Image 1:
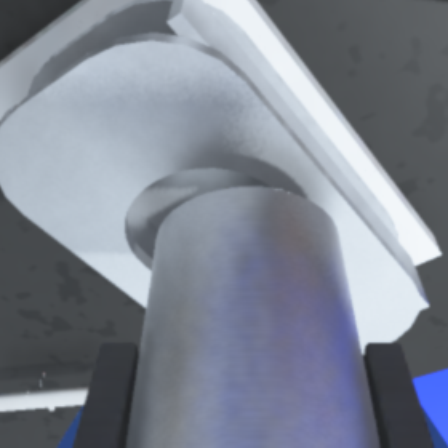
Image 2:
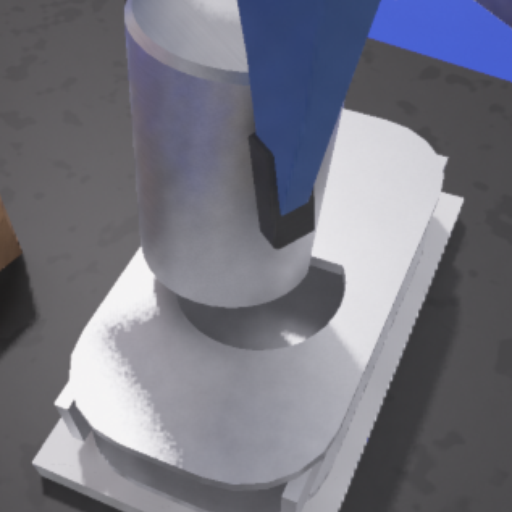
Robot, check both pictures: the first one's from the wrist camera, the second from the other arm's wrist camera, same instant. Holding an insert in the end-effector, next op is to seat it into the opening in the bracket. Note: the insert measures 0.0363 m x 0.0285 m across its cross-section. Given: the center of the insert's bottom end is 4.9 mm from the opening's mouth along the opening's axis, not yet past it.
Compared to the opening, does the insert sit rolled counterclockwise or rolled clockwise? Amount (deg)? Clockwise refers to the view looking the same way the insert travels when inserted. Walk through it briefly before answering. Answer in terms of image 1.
Across its leading end, its midline runs from (164, 242) to (331, 241)
Matched to the opening, that would run from (183, 269) to (320, 210)
So it's rolled about 36° clockwise
Answer: clockwise, 36°

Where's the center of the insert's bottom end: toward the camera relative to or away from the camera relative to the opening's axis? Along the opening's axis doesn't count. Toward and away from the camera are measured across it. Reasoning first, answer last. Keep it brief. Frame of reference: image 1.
Image 1: leading end at (247, 241), opening at (210, 233)
Image 2: leading end at (227, 245), opening at (259, 279)
Let g be the gap along the axis, d the offset away from image 1's camera, and s the offset to the right in image 1
s ≈ 7.7 mm
In image 1 it looks 1.2 mm out along the axis: 0.75 g + 0.66 d - 0.03 s = 1.2
In image 2 it looks -6.7 mm across the axis (right is positive): 0.87 d - 0.48 s = -6.7
Solving: g = 4.9 mm, d = -3.5 mm
Answer: toward

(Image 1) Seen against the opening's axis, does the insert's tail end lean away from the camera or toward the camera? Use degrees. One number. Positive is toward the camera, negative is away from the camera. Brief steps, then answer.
If it were straight, the insert would be seen about 50° from end-on
It's seen about 56° from end-on
Its tail end leans 56 - 50 = 6° away from the camera, so its leading end points toward the camera
Answer: -6
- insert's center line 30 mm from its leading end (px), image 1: (251, 415)
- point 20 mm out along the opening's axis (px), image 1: (205, 323)
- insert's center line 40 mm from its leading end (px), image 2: (241, 61)
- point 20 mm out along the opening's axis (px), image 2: (259, 209)
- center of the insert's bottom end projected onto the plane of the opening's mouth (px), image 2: (228, 261)
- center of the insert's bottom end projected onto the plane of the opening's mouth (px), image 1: (247, 222)

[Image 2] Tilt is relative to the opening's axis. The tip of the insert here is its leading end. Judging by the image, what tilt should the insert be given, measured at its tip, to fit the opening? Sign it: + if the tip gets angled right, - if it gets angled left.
6°

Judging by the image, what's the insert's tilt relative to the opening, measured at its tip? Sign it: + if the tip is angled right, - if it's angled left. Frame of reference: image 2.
-6°
